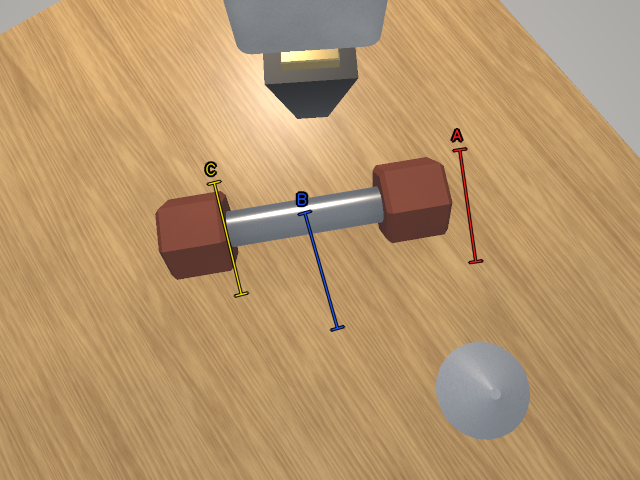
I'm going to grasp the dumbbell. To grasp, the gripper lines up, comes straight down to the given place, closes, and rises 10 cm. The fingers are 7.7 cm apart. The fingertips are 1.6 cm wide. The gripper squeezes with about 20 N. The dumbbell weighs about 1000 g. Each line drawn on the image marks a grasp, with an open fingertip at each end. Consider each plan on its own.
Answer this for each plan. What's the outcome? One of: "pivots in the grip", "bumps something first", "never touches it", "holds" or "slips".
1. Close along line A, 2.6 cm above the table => never touches it
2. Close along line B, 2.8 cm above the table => bumps something first
